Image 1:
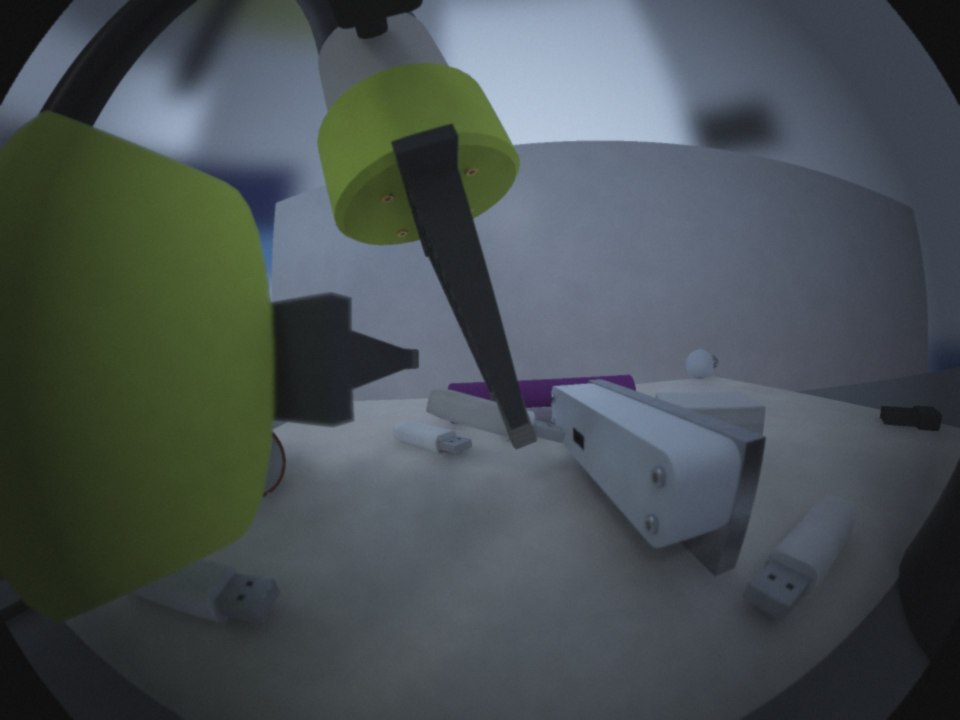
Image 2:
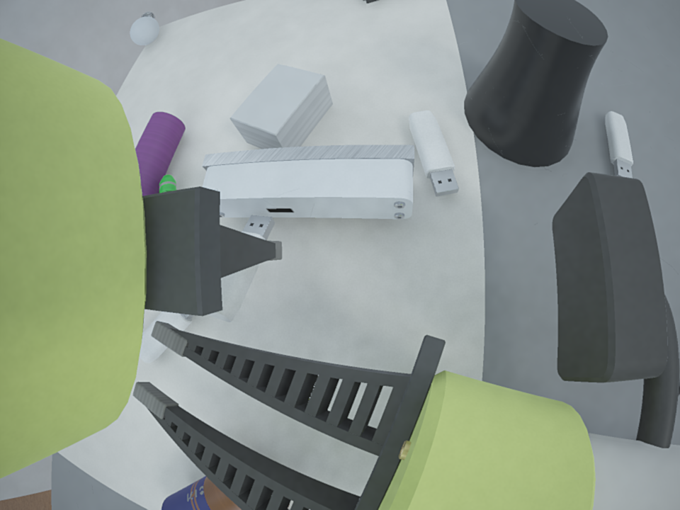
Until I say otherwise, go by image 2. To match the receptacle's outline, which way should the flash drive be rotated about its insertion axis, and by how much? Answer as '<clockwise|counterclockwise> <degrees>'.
clockwise 5
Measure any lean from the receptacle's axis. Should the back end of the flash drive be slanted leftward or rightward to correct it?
It should be slanted rightward.
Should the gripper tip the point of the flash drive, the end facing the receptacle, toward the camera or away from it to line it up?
Toward the camera
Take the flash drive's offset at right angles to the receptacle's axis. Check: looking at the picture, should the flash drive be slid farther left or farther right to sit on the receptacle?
Farther right
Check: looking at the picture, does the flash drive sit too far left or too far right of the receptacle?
Too far left
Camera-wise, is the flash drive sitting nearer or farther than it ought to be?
farther
